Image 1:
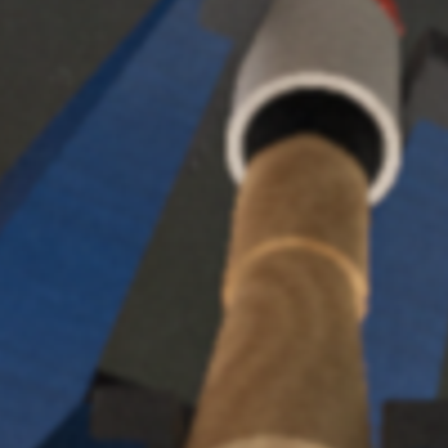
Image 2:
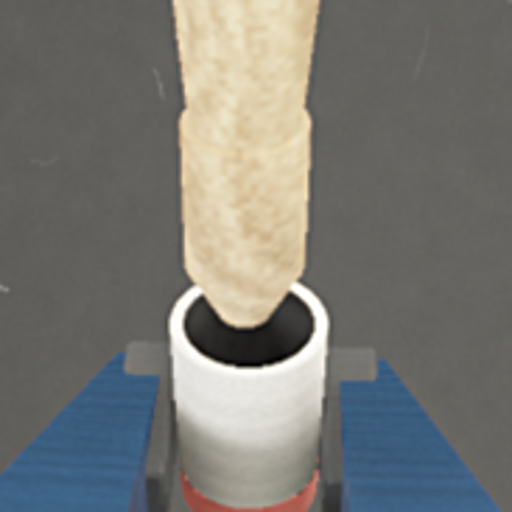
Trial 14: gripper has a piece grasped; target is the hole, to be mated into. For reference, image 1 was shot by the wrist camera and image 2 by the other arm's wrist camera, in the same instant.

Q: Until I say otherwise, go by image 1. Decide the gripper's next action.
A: It's lined up and straight, so push it straight in.
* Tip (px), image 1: (307, 160)
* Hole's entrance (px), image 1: (313, 150)
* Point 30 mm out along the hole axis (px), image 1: (298, 318)
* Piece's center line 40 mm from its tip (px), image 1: (285, 401)
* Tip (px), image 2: (244, 309)
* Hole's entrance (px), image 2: (249, 322)
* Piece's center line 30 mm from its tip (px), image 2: (245, 75)
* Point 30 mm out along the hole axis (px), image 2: (250, 93)
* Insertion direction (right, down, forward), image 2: [-0.03, 0.78, 0.63]
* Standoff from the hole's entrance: 2.1 mm
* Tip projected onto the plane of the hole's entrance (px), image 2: (244, 323)
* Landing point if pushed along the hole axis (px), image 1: (308, 149)
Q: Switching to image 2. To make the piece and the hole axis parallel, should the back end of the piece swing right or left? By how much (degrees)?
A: 0°
